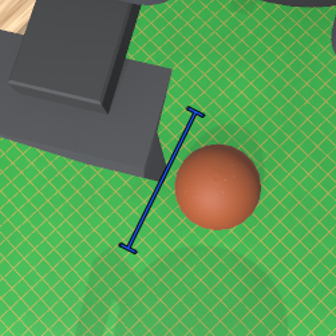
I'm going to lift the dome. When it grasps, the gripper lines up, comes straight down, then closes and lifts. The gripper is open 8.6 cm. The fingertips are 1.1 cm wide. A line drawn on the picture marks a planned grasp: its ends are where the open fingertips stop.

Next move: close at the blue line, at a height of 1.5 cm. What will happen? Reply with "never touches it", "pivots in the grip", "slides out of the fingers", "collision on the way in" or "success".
never touches it
